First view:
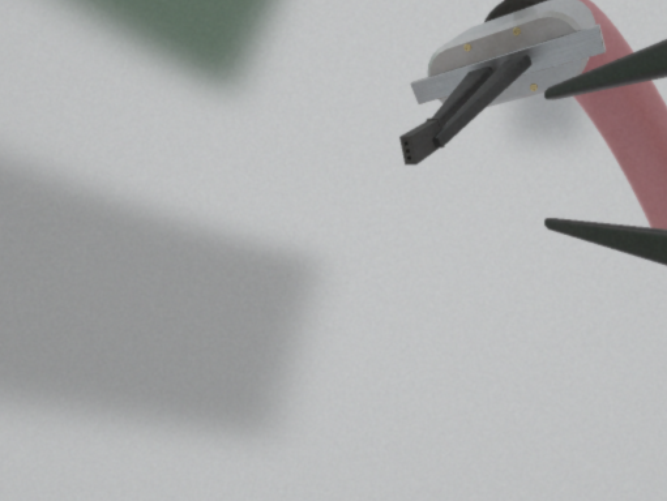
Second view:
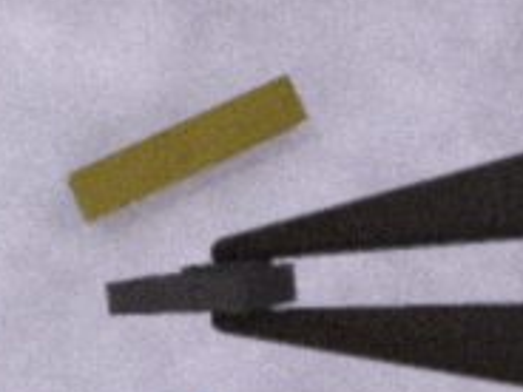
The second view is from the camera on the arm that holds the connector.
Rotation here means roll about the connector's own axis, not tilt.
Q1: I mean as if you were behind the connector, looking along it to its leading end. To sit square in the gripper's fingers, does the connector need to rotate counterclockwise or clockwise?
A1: clockwise
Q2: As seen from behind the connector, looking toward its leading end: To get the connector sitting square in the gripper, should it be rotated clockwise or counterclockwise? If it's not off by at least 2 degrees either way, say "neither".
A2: clockwise
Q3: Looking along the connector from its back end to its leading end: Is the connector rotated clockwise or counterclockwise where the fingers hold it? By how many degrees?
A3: counterclockwise, 9.0 degrees
